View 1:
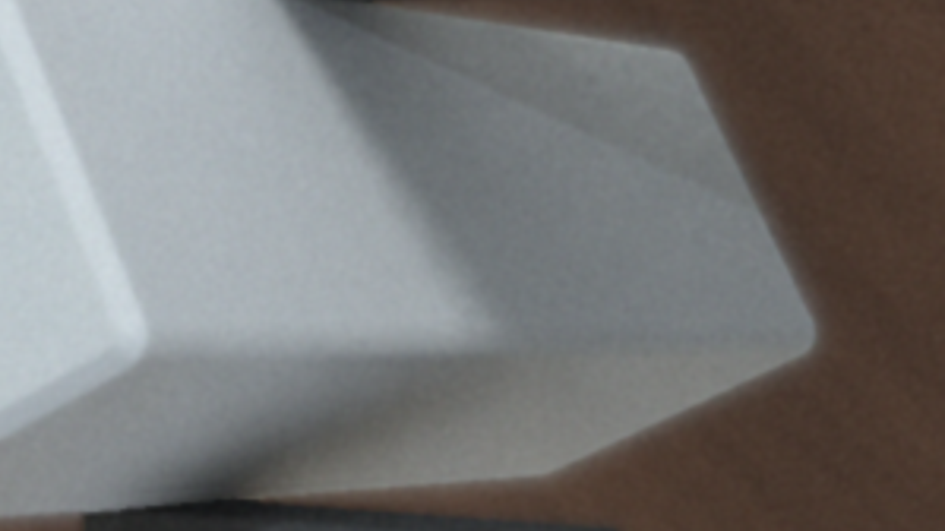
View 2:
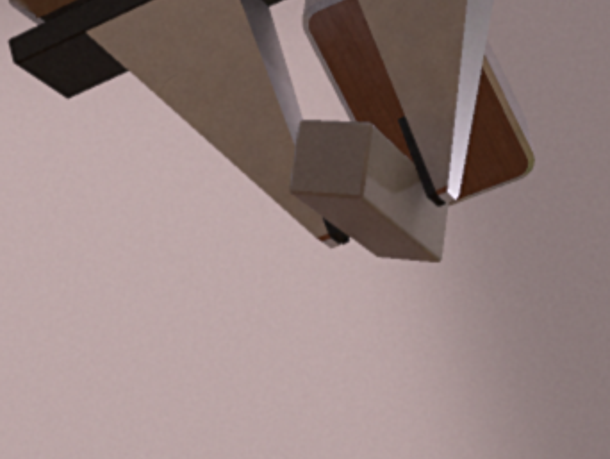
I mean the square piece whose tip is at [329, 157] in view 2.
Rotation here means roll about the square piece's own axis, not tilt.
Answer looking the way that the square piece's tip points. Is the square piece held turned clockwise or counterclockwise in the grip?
counterclockwise
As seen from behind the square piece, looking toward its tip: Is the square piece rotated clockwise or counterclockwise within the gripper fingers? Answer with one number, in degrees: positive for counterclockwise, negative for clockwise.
27
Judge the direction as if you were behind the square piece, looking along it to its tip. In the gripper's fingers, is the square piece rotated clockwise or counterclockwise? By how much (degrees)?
counterclockwise, 27 degrees
